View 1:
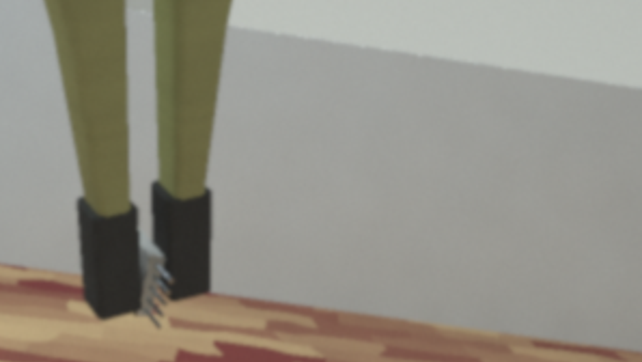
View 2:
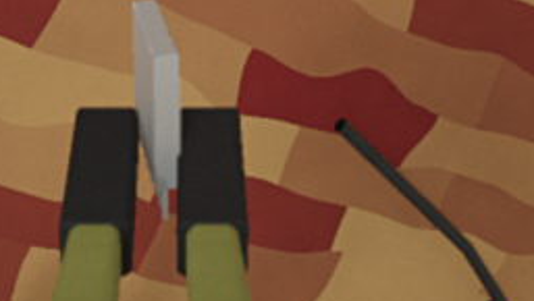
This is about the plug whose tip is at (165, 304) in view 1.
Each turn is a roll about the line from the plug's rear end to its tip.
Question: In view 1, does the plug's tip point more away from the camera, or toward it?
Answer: toward
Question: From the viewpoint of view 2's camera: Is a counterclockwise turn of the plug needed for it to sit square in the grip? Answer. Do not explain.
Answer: no
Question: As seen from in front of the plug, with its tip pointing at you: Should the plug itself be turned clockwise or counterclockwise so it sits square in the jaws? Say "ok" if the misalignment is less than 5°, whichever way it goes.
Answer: counterclockwise
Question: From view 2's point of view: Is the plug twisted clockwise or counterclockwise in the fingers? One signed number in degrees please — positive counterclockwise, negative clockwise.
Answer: 15
